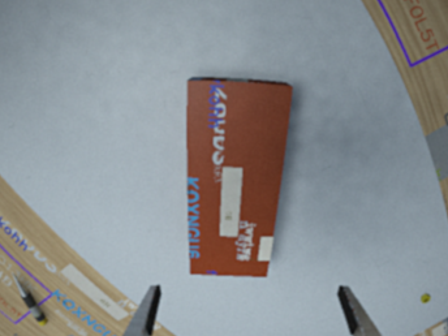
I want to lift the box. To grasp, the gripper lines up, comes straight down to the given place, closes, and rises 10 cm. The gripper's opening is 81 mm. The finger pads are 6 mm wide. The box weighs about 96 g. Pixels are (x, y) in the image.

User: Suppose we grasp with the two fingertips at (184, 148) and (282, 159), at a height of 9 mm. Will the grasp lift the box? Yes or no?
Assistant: Yes
